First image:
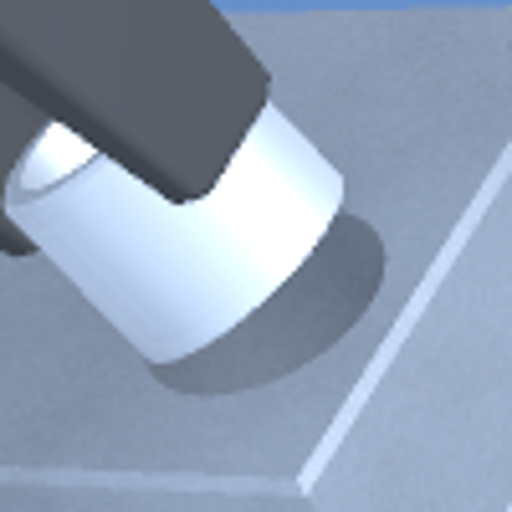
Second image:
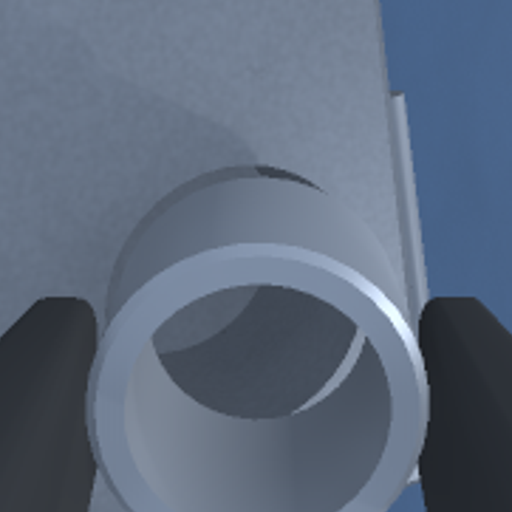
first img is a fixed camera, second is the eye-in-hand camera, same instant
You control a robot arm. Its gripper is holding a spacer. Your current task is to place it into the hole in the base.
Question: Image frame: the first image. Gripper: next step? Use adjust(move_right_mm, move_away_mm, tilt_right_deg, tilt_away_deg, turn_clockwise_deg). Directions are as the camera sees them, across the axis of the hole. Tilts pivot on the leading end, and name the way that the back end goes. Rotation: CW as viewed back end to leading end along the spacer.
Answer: adjust(0.0, 0.0, 13, -17, 0)
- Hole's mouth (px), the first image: (262, 302)
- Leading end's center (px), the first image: (242, 266)
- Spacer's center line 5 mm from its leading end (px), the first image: (206, 229)
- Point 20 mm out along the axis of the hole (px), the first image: (172, 143)
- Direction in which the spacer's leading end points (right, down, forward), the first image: [0.70, 0.66, 0.26]
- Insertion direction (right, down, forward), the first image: [0.49, 0.66, 0.56]
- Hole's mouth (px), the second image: (240, 300)
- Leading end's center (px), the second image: (258, 315)
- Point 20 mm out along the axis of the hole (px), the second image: (333, 376)
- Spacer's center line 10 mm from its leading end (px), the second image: (258, 359)
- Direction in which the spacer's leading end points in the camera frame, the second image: [-0.05, -0.15, 0.99]
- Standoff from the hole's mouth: 4.5 mm
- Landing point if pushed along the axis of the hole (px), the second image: (240, 300)
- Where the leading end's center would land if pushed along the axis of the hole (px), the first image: (262, 302)
